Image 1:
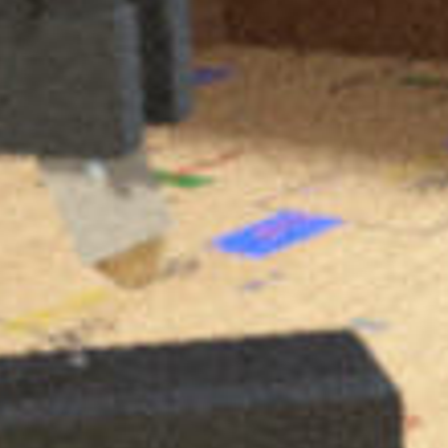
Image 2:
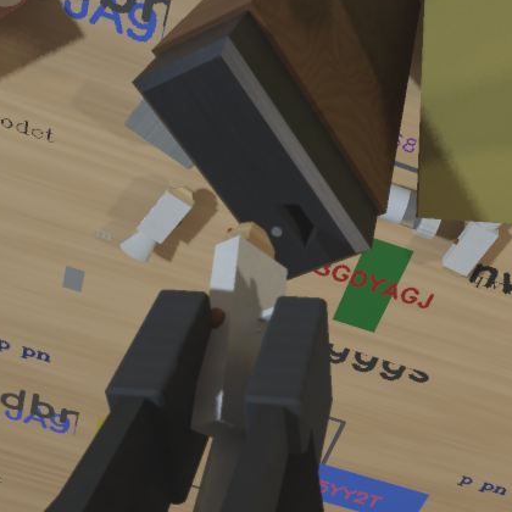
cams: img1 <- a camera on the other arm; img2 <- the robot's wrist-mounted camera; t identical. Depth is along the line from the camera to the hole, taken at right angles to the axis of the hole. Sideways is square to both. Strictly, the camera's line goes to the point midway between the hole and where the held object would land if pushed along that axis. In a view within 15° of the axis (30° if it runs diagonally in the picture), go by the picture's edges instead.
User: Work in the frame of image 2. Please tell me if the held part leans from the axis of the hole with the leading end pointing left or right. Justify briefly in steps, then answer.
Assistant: Leading end at (255, 228)
30 mm back along its center line: (238, 414)
If it were straight, that would be at (189, 379)
The difference has a component of 58.1 px right
At about 7.62 px/mm, that's 58.1 / 7.62 = 7.6 mm
Its back end leans asin(7.6 / 30) = 15° that way, so its leading end points left
Answer: left

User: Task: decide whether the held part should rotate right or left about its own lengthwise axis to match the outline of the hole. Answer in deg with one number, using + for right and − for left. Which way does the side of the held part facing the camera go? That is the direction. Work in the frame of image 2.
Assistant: 1

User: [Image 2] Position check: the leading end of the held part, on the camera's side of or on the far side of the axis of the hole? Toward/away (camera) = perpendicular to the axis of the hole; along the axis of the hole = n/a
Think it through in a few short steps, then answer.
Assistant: Image 2: leading end at (255, 228), hole at (299, 222)
Image 1: leading end at (145, 281), hole at (81, 376)
Let g be the gap along the axis, d the offset away from image 2's camera, and s the offset to the right in image 2
s ≈ -6.9 mm
In image 2 it looks 3.1 mm out along the axis: 0.66 g + 0.75 d + 0.03 s = 3.1
In image 1 it looks 10.9 mm out along the axis: 0.93 g + 0.26 d - 0.25 s = 10.9
Solving: g = 11.4 mm, d = -5.7 mm
Answer: camera's side

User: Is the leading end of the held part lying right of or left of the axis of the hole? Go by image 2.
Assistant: left

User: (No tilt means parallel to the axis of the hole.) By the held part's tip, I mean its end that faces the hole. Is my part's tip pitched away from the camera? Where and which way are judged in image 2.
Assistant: No.

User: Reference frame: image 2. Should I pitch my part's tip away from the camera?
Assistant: Yes.
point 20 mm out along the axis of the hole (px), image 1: (68, 221)
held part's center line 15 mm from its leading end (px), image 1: (97, 174)
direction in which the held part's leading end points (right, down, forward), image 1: [0.41, 0.90, 0.15]
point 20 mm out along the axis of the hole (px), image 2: (271, 301)
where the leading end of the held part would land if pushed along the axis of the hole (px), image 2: (272, 188)
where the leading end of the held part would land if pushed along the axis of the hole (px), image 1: (151, 370)
